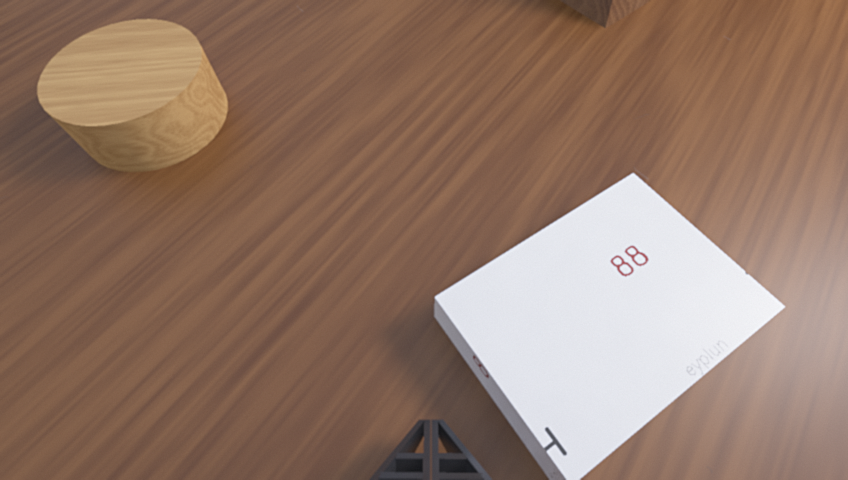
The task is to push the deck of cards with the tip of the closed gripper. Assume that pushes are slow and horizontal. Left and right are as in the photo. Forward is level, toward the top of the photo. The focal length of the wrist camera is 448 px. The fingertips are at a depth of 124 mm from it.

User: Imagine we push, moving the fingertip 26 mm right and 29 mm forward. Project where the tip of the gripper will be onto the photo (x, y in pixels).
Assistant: (513, 326)

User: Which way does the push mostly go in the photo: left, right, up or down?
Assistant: up

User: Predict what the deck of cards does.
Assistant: It slides, and turns clockwise by about 5° (seen from above).

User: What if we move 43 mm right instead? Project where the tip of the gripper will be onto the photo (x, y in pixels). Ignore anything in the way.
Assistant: (587, 426)

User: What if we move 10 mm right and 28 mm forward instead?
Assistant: (461, 329)
